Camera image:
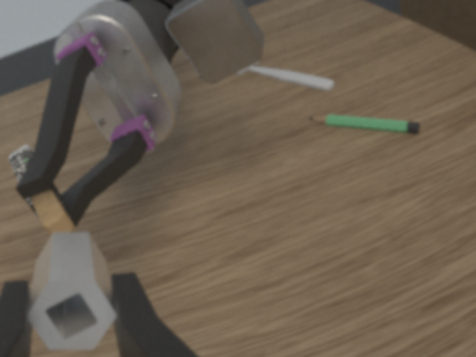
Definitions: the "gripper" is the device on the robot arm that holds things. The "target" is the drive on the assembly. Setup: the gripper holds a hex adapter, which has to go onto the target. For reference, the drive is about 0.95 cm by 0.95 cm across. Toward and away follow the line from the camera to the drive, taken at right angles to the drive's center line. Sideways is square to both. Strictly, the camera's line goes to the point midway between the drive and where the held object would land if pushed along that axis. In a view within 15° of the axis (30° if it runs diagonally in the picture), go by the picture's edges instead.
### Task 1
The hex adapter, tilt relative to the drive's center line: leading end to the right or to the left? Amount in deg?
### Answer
right, 8 degrees
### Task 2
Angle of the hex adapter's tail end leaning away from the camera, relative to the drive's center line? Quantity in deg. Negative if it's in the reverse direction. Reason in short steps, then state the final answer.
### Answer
Leading end at [70, 260]
30 mm back along its center line: [71, 299]
If it were straight, that would be at [93, 306]
The difference has a component of 14.7 px nearer to the camera
At about 3.1 px/mm, that's 14.7 / 3.1 = 4.7 mm
Its tail end leans asin(4.7 / 30) = 9° that way, so its leading end points further from the camera
=> -9
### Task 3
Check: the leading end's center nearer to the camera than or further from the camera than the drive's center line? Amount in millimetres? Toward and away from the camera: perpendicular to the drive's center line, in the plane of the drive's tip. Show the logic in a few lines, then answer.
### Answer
Leading end at [70, 260], drive at [60, 228]
Gap along the axis ≈ 25.3 mm
Pushed straight on, it lands at [56, 232]
Its miss has a component of 1.2 px further from the camera
Scale that way ≈ 2.47 px/mm
Offset = 1.2 / 2.47 = 0.5 mm
=> further, 0.5 mm
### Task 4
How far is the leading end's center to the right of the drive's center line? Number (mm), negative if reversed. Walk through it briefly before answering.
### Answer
Leading end at [70, 260], drive at [60, 228]
Gap along the axis ≈ 25.3 mm
Pushed straight on, it lands at [56, 232]
Its miss has a component of 4.6 px to the left
Scale that way ≈ 2.73 px/mm
Offset = 4.6 / 2.73 = 1.7 mm
=> -1.7
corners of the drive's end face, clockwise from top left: [45, 227], [63, 214], [74, 230], [57, 242]
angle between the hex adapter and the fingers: 6 degrees
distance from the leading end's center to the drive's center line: 1.7 mm
